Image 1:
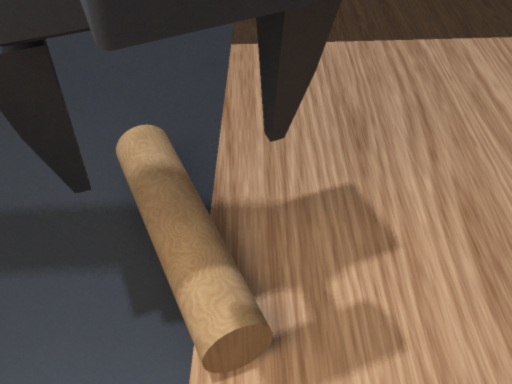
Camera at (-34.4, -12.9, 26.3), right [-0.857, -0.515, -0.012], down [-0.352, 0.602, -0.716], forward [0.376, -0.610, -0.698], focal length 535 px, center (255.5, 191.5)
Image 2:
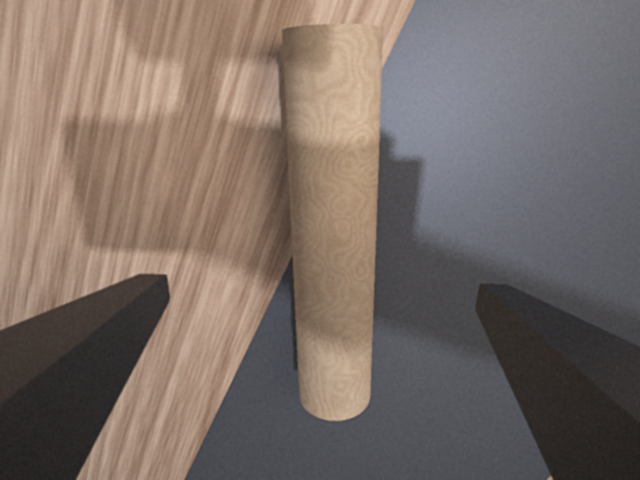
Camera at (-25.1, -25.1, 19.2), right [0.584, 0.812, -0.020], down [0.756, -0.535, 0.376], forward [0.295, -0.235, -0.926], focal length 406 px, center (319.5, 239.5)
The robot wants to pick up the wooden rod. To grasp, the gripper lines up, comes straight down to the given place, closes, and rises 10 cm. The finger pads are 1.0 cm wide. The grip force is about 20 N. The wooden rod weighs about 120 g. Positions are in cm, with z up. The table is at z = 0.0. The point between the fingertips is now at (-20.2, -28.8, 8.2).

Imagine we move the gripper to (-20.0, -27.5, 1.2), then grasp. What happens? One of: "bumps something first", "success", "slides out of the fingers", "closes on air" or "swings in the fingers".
success
